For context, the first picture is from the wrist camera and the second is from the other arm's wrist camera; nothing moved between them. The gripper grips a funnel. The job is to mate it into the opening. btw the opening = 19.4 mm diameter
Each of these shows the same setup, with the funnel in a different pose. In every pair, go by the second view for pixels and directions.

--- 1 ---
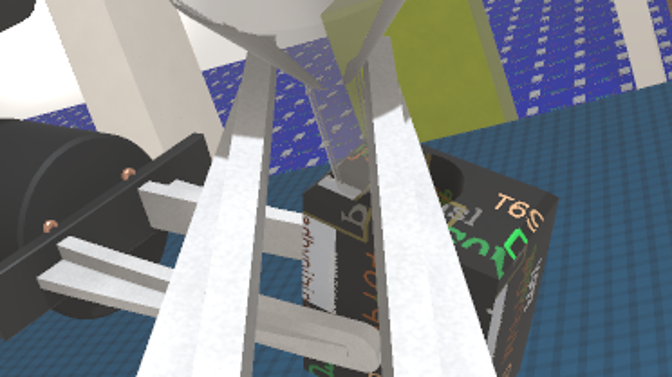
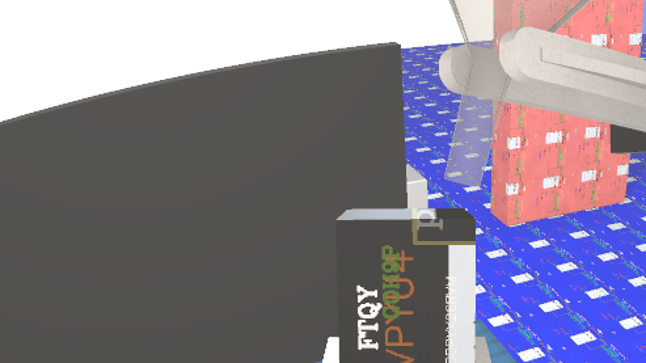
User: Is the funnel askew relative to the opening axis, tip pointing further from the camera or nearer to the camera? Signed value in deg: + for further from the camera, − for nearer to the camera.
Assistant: 3

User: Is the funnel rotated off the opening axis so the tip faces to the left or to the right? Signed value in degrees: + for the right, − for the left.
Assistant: -14

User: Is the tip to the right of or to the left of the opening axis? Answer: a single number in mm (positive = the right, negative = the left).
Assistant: 14.2
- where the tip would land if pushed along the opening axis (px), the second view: (461, 208)
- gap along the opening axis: 5.7 mm

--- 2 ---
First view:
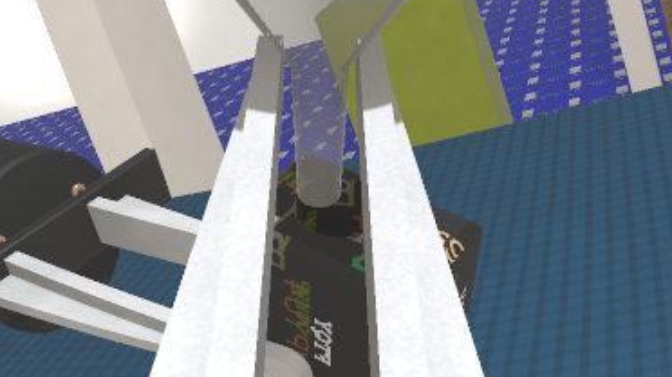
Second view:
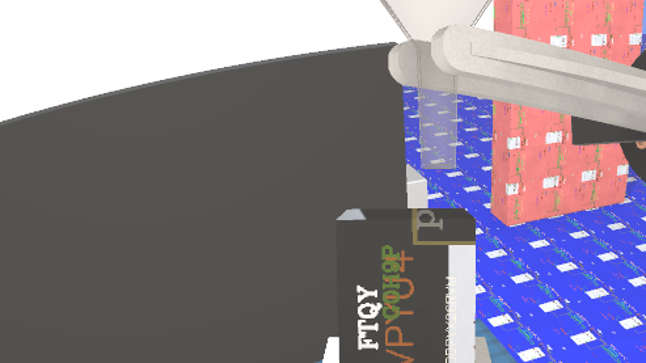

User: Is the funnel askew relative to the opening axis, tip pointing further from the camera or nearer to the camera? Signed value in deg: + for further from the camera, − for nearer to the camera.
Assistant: 0

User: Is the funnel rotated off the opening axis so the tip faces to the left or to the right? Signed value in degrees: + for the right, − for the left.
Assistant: 0

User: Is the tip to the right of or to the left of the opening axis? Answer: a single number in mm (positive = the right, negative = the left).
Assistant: 9.0
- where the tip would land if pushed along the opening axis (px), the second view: (438, 208)
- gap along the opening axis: 9.9 mm

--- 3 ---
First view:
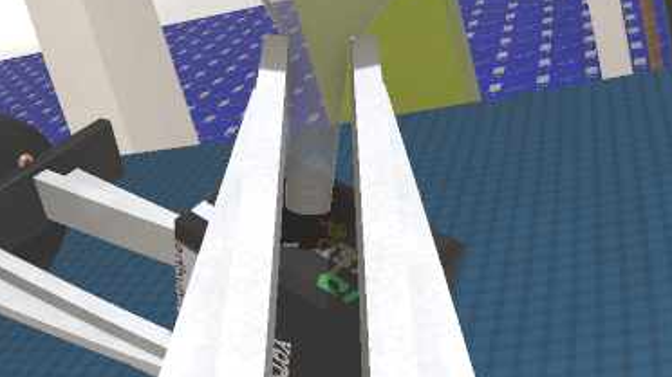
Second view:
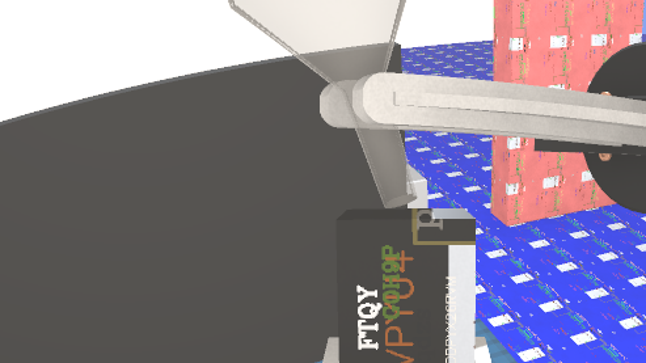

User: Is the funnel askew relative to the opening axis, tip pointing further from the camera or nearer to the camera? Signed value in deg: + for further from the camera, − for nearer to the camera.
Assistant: 13

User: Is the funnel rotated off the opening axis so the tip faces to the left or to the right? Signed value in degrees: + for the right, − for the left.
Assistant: 17

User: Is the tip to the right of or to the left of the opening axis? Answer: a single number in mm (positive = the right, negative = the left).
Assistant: 0.0
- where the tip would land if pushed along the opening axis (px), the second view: (401, 208)
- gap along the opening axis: 1.6 mm
